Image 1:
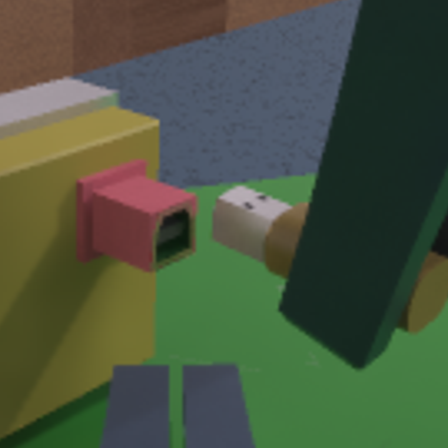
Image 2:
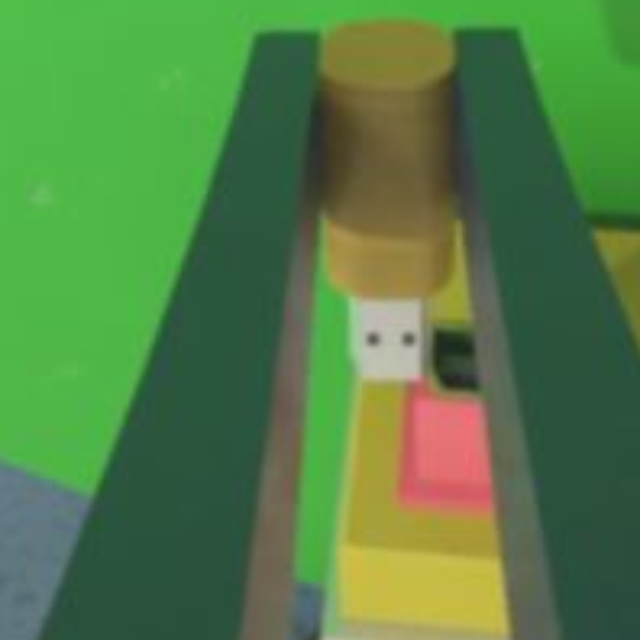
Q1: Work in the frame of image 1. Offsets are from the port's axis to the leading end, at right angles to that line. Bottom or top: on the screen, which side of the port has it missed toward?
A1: top
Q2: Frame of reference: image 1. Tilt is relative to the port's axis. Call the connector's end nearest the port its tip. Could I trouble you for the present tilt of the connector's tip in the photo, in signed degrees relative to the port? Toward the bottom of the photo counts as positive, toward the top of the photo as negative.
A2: -3°
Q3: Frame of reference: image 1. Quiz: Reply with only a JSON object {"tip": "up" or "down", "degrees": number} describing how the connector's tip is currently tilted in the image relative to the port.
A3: {"tip": "up", "degrees": 3}
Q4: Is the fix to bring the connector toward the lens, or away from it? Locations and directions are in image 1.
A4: Toward the lens, 5.7 mm.
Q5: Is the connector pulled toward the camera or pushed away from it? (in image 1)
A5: pushed
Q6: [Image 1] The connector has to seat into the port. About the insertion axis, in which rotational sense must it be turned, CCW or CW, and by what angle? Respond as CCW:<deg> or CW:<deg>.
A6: CW:5
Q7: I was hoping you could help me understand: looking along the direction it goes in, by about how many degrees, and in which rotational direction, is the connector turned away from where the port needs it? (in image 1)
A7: 5° counterclockwise
